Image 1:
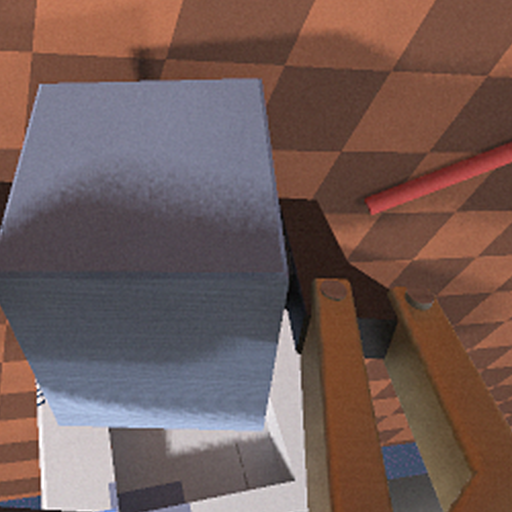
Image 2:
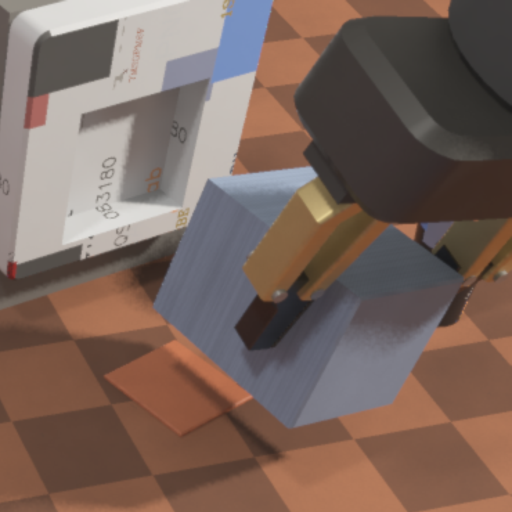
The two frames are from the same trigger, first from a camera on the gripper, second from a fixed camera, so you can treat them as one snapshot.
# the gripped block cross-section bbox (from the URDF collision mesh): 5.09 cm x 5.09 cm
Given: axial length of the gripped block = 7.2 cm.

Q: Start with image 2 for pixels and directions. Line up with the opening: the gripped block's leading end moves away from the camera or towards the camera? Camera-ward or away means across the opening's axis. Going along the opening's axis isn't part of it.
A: towards
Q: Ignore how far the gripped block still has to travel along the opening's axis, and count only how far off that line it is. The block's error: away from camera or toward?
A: Away from the camera.
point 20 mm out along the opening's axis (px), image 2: (166, 191)
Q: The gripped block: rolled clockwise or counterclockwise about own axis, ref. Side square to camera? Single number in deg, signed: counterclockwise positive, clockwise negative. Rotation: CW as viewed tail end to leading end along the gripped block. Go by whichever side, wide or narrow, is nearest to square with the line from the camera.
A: +30
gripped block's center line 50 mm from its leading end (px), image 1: (150, 227)
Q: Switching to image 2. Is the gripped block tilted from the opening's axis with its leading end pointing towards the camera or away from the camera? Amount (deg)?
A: towards, 4°
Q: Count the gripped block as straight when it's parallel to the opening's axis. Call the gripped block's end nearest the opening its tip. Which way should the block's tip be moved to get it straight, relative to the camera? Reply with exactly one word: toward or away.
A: away
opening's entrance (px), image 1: (188, 405)
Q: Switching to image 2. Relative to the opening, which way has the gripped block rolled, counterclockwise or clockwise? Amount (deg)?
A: clockwise, 13°
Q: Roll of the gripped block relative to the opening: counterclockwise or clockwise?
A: clockwise
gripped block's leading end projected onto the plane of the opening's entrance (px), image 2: (151, 169)
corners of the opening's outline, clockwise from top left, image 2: (81, 114), (210, 77), (182, 207), (61, 245)
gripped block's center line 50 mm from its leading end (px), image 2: (330, 317)
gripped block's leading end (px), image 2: (230, 236)
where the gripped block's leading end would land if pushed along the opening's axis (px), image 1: (161, 395)
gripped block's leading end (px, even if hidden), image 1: (162, 332)
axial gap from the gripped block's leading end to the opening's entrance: 47 mm
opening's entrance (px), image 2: (134, 163)
